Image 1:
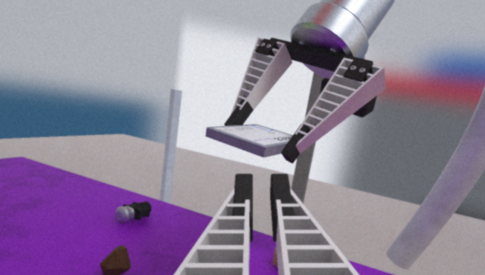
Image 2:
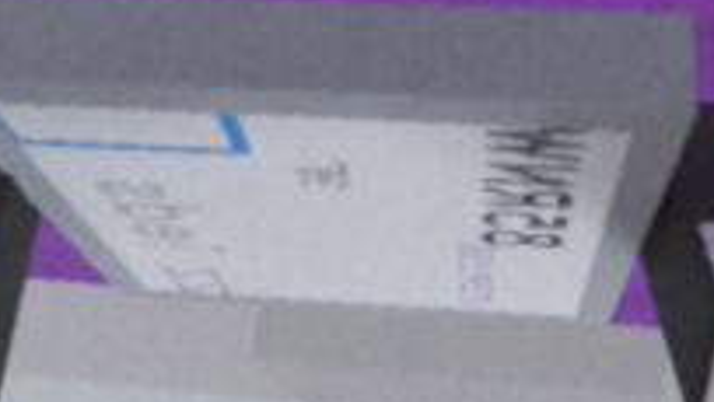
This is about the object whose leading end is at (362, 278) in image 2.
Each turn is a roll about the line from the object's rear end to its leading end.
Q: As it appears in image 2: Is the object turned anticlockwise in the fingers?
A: No
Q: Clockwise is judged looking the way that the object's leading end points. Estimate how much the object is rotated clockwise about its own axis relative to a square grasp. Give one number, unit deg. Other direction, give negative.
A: 5
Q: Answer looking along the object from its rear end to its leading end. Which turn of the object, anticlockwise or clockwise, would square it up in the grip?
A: Anticlockwise
